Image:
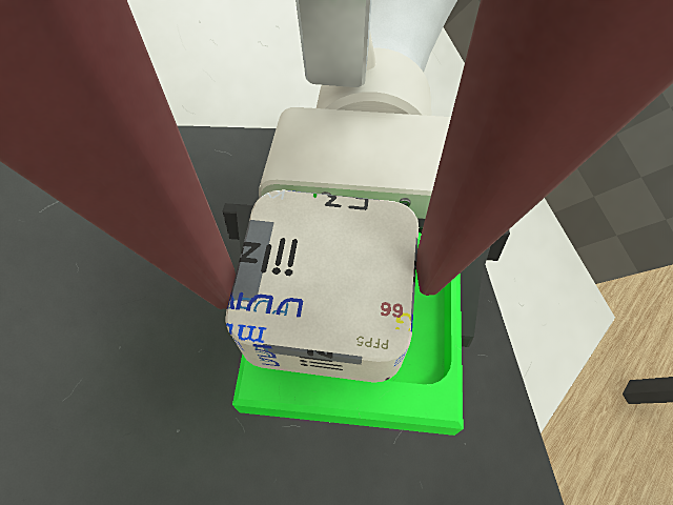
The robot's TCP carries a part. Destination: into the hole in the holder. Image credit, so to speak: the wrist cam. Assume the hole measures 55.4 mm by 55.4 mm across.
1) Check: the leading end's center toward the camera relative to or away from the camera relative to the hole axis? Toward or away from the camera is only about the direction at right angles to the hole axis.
Toward

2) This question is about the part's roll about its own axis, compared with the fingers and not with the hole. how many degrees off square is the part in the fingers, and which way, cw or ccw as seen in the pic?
11° cw

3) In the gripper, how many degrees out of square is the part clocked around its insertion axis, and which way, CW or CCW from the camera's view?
11° CW

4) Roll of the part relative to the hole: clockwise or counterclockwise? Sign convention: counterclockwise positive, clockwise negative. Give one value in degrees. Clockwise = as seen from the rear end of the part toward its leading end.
-2
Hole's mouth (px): (376, 305)
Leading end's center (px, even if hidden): (328, 299)
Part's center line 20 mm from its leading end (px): (326, 273)
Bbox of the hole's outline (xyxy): [292, 236, 451, 387]
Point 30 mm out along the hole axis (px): (382, 269)
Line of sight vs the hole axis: 23°
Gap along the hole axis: 11.4 mm
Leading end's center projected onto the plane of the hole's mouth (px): (329, 311)
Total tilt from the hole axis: 0°
